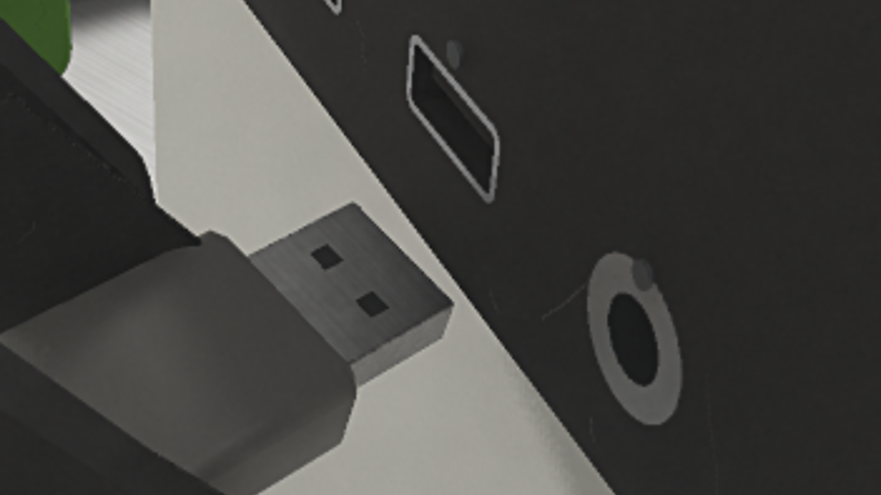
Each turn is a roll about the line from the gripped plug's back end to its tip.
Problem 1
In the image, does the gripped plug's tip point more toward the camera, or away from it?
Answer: away
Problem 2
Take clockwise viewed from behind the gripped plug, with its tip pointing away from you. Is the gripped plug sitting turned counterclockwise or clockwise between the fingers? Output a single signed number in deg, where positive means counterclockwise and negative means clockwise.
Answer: 2
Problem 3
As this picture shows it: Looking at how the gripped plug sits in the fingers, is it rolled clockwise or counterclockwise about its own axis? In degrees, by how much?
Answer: 2° counterclockwise
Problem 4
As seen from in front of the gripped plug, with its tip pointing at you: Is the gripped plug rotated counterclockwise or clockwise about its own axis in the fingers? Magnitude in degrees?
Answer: 2° clockwise
